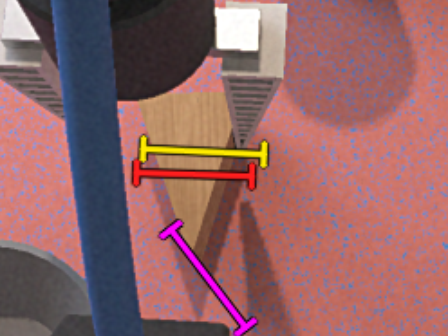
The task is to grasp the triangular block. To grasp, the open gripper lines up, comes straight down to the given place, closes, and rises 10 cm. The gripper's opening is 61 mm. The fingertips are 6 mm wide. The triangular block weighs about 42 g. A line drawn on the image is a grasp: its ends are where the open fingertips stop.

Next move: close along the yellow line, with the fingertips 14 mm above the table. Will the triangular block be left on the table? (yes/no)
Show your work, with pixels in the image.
Open fingertips: (143, 148) and (263, 154)
Way in: clear.
The fingers overlap it by 17 mm from their tips.
Width at the pads: 39 mm
Once gripped, the pads press on it about 15° from head-on.
Weight: about 42 g
Center of mass: (193, 158), 5 mm horizontally from the middle of where it's gripped
The pads can hold that.
Answer: no
